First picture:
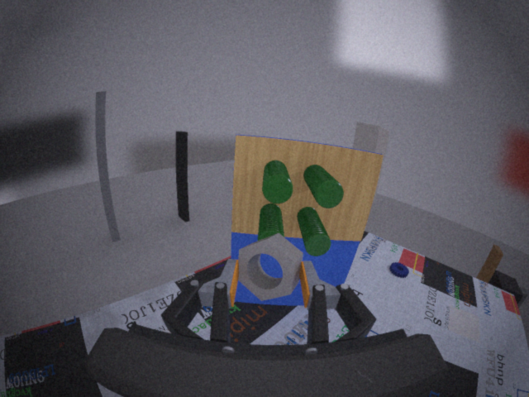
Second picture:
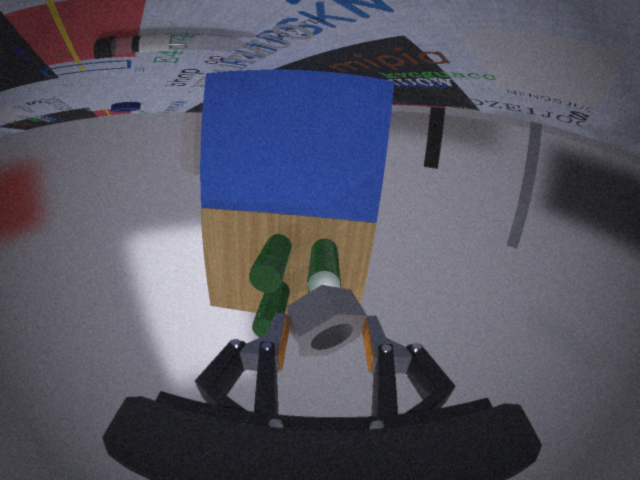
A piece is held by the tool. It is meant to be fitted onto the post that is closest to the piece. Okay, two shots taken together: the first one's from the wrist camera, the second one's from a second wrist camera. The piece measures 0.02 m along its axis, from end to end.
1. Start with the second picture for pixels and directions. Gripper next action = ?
Swing the piece's tail end 23° left and 18° to the near side, pivoting on its leading end. Move the piece 2.9 mm right and 0.6 mm to the near side. Then push it straight on.
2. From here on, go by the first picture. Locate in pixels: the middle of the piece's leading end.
(275, 262)
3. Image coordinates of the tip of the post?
(271, 242)
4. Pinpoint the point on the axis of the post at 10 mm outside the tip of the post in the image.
(271, 249)
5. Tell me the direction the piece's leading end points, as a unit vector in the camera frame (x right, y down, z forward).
[0.40, -0.04, 0.91]
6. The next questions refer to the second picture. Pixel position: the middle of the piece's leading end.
(318, 309)
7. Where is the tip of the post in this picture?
(324, 285)
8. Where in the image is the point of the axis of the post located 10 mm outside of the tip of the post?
(324, 293)
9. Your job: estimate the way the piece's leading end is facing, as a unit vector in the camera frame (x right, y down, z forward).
[-0.37, -0.59, 0.72]
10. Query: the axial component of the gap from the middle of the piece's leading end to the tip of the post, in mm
26.8
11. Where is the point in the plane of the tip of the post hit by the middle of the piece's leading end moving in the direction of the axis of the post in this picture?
(319, 285)
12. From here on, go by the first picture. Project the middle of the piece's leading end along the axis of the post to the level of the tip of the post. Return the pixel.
(274, 242)
